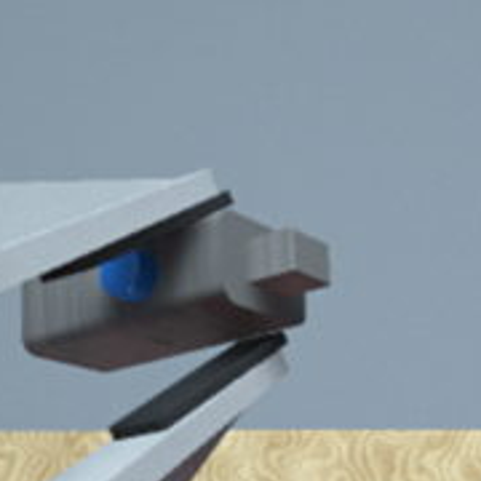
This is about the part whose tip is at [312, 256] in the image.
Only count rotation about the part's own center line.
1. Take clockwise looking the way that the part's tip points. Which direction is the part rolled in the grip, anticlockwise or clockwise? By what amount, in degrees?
32° anticlockwise
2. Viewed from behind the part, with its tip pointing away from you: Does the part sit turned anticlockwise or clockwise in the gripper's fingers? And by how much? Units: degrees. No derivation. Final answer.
32° anticlockwise
